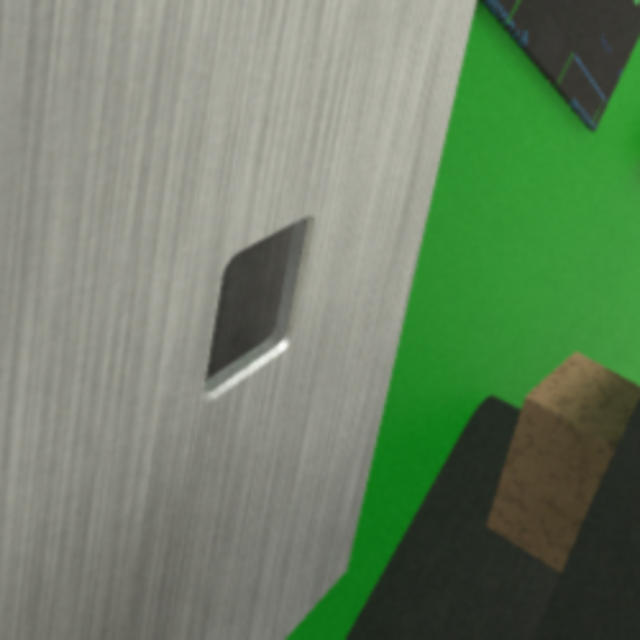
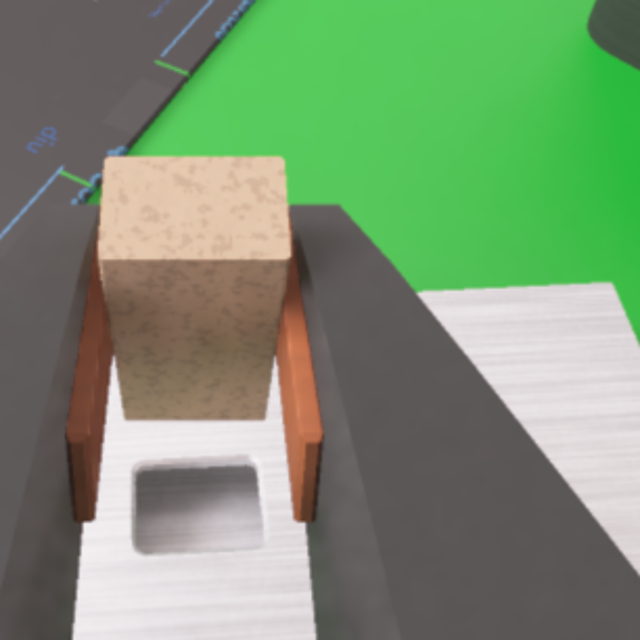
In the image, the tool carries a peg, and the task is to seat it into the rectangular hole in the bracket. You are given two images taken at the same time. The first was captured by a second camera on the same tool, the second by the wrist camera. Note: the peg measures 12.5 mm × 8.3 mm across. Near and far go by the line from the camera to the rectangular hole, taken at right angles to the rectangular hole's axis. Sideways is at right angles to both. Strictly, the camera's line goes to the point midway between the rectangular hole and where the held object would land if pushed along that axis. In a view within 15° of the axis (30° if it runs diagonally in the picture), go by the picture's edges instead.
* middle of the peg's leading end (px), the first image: (533, 436)
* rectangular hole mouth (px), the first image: (261, 305)
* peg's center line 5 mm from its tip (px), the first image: (584, 465)
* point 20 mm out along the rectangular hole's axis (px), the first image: (450, 400)
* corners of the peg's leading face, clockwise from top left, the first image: (525, 395), (577, 349), (540, 471), (485, 528)
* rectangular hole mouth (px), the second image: (198, 503)
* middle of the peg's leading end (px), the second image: (194, 376)
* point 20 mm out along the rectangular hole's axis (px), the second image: (199, 418)
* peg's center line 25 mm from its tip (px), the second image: (194, 223)
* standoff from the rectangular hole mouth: 0.0279 m
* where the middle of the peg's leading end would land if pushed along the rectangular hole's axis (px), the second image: (194, 503)
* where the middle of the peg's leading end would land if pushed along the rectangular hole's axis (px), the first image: (262, 301)
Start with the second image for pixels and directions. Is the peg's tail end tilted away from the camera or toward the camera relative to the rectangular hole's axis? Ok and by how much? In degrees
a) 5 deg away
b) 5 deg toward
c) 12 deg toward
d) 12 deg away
b
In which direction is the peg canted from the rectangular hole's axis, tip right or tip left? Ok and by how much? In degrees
0 deg
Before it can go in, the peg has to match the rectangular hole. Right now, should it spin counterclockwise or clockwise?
counterclockwise
